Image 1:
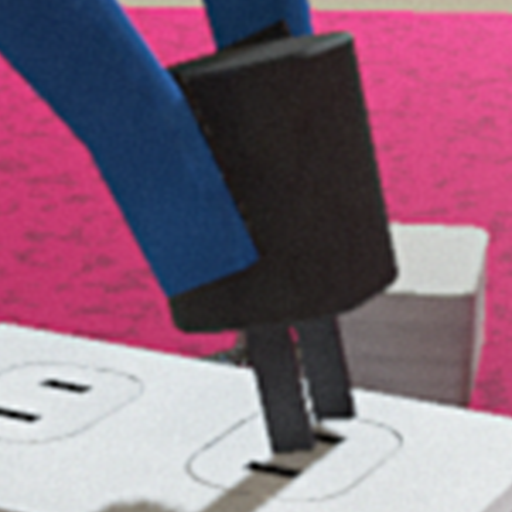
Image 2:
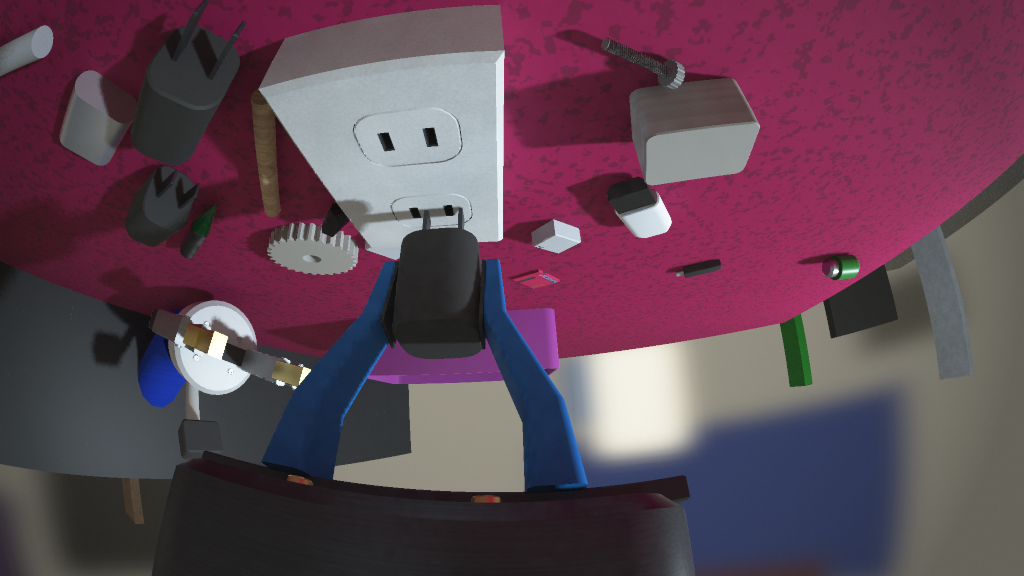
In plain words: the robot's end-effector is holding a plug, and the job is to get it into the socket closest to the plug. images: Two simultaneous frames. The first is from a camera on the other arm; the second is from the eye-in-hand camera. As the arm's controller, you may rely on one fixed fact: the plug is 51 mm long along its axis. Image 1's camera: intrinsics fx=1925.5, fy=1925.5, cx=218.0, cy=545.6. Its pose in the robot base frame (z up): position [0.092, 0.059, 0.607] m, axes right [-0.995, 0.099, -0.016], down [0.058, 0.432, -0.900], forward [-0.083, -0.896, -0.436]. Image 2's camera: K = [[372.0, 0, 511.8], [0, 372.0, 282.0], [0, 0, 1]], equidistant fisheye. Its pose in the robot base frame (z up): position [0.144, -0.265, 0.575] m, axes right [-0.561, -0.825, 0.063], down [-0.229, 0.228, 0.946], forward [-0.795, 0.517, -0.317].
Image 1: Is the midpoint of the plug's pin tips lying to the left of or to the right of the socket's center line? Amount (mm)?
Right, 2.7 mm
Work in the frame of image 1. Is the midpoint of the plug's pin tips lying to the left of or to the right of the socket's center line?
Right
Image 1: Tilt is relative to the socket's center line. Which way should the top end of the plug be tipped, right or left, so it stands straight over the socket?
It should be tipped right.
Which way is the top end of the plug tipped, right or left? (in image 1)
It's tipped left.
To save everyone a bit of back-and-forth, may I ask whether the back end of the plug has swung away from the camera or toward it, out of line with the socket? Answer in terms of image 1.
Away
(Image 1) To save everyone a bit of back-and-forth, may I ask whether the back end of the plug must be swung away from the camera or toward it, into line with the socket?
Toward
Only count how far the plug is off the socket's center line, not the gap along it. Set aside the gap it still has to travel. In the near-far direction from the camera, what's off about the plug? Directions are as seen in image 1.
It's too far from the camera.
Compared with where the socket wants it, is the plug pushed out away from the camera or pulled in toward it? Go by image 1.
Pushed out
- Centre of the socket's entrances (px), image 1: [295, 452]
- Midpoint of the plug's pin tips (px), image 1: [315, 436]
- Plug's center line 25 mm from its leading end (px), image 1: [277, 257]
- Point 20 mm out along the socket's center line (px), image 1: [295, 310]
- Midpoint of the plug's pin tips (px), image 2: [444, 213]
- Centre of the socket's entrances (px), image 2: [432, 211]
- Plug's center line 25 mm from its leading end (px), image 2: [441, 269]
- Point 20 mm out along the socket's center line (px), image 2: [430, 261]
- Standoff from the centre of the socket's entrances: 0.8 mm
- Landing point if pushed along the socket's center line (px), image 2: [444, 211]
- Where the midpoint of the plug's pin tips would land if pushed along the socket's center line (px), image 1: [315, 441]
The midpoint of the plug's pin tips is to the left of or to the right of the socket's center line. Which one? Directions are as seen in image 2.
Right
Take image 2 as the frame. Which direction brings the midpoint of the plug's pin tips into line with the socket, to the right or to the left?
Left
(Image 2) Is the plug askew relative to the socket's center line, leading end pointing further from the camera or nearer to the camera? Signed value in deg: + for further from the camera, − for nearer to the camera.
13
